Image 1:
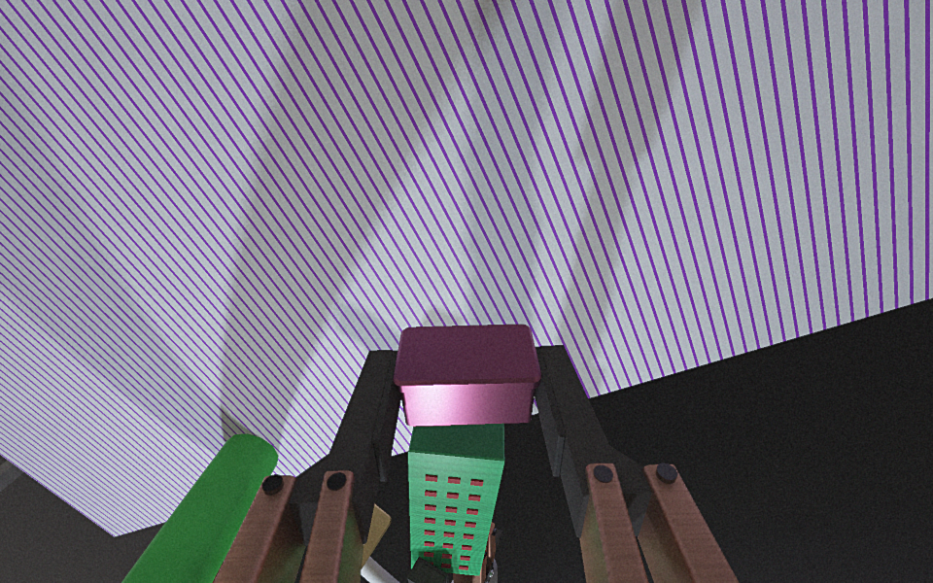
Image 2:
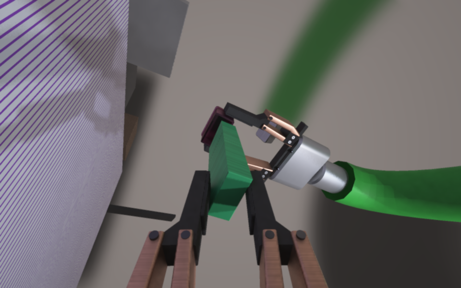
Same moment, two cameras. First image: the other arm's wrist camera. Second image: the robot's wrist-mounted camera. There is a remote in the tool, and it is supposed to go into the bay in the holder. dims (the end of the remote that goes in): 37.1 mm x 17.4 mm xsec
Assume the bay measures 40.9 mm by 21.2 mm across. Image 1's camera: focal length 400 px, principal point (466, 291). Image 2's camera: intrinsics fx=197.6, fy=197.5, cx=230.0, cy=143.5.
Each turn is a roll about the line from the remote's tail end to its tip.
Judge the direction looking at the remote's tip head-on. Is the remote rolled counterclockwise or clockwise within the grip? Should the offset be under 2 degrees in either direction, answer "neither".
Counterclockwise
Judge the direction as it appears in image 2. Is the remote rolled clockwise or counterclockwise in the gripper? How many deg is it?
Clockwise, 24 degrees
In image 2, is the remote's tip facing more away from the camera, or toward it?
Away
